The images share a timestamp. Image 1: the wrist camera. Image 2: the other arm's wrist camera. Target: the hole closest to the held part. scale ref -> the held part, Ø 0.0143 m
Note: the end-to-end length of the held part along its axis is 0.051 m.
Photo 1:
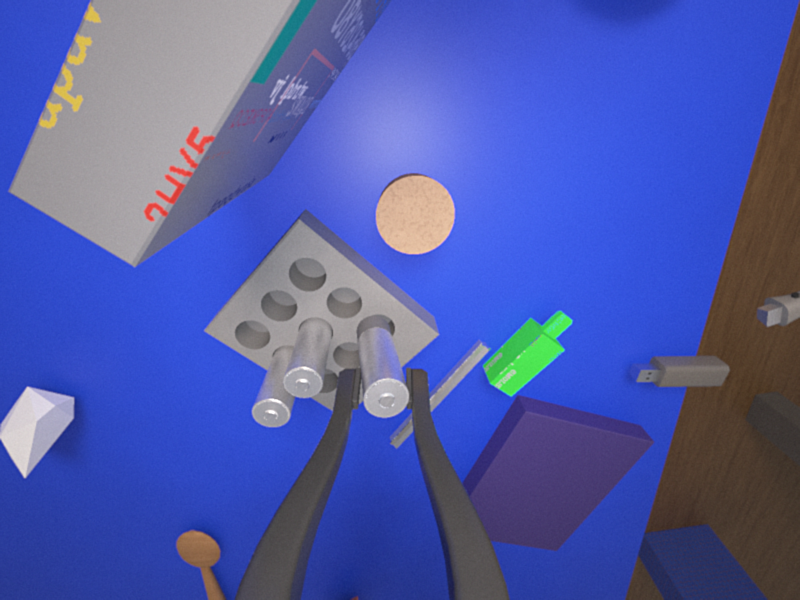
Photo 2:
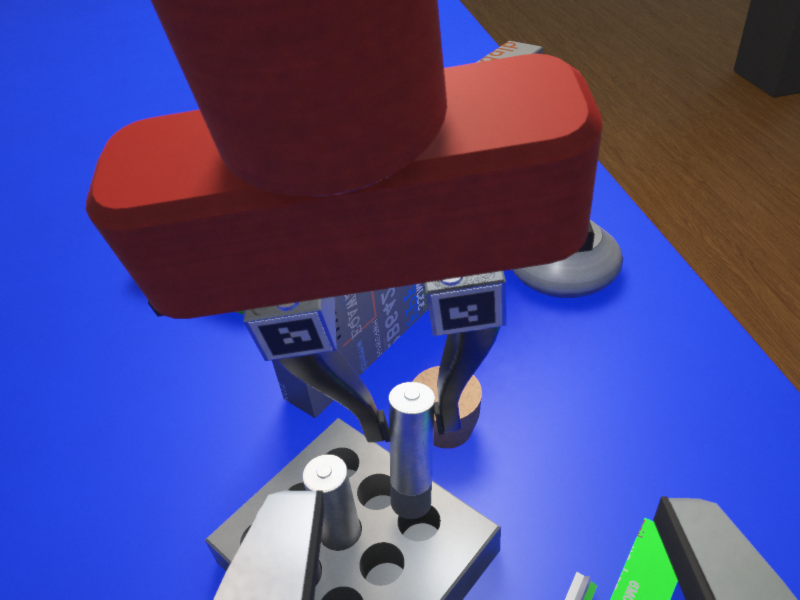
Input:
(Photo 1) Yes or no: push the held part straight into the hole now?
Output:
No. Tilt the held part's tail end 5° left and 7° to the far side, pivoting on its tip. Shift the held part 2.2 mm right and 3.5 mm to the far side. Then guide it straight in.
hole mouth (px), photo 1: (378, 329)
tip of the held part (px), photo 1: (373, 330)
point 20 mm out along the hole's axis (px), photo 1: (378, 355)
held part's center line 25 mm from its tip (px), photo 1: (378, 359)
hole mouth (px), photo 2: (419, 521)
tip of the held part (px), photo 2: (410, 502)
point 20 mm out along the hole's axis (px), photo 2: (415, 489)
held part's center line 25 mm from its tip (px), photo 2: (411, 453)
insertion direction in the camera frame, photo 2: [0.08, 0.75, 0.66]
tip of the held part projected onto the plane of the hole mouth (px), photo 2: (412, 512)
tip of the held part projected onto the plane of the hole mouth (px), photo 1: (373, 322)
